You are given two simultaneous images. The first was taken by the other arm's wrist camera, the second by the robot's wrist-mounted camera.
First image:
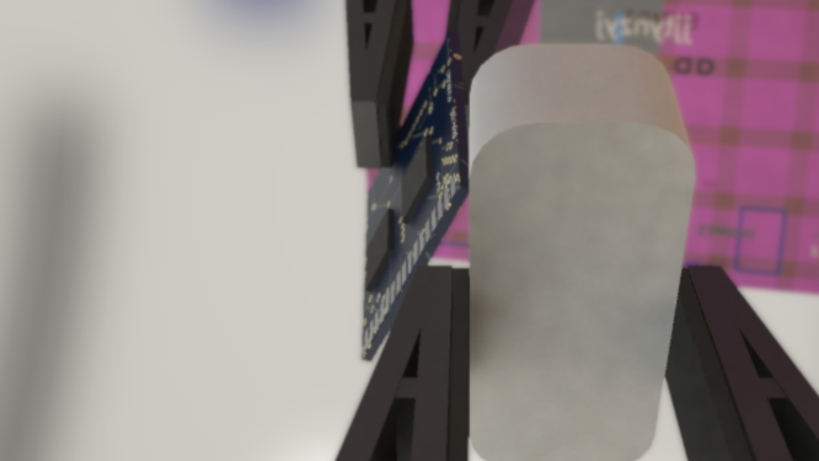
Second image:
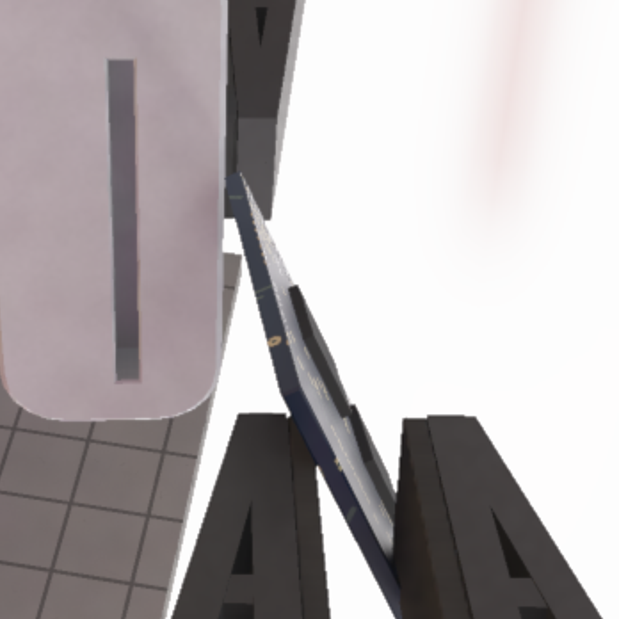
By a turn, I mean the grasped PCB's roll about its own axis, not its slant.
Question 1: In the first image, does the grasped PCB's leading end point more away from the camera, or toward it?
toward
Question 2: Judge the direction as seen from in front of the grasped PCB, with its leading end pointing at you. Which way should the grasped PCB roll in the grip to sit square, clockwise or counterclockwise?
counterclockwise
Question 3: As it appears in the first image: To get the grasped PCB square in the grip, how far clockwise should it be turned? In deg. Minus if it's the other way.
-24
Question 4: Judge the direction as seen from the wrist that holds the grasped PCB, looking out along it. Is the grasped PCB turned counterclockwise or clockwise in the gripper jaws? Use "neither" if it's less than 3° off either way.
counterclockwise
